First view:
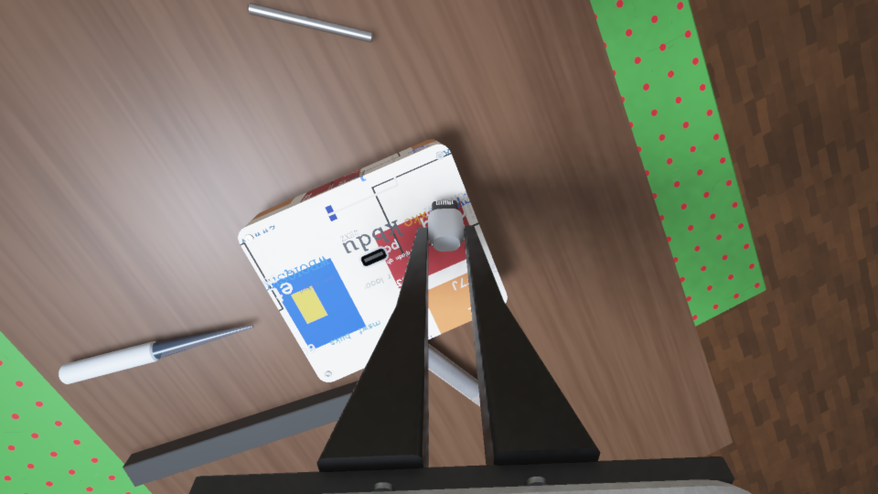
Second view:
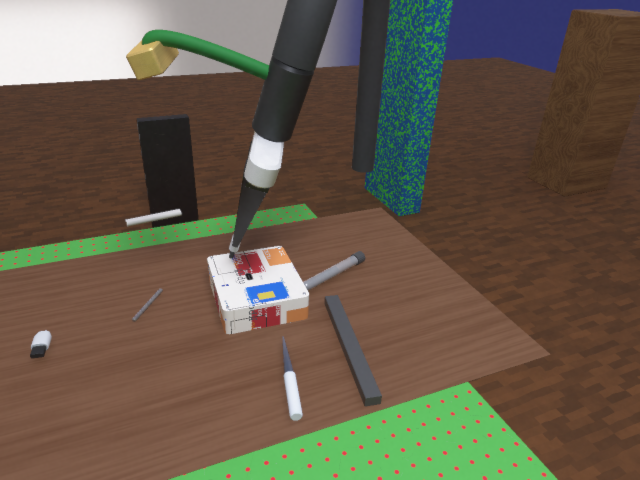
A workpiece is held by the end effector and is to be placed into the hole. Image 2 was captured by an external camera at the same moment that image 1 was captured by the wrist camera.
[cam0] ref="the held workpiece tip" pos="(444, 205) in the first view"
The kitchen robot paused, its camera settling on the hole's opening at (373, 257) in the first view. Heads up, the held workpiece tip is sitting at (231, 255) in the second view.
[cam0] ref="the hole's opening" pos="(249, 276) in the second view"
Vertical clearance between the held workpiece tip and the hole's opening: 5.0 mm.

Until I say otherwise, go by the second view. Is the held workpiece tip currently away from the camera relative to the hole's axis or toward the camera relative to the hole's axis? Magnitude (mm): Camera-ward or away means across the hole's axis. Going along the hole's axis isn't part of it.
40.6 mm away
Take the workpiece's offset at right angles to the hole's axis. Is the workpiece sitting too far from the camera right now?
Yes
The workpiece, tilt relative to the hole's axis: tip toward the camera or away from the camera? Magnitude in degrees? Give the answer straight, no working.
10.4° away
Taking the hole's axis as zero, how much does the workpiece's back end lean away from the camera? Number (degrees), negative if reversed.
-10.4
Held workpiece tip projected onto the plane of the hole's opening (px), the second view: (231, 258)
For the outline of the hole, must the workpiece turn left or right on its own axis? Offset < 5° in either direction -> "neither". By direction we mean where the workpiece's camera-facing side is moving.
Right
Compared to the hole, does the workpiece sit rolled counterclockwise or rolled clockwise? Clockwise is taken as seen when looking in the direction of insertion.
Clockwise
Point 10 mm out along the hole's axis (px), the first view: (373, 263)
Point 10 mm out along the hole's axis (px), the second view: (248, 269)
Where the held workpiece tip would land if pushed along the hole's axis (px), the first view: (443, 203)
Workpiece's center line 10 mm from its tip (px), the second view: (233, 249)
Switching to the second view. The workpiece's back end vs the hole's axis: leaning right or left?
Right
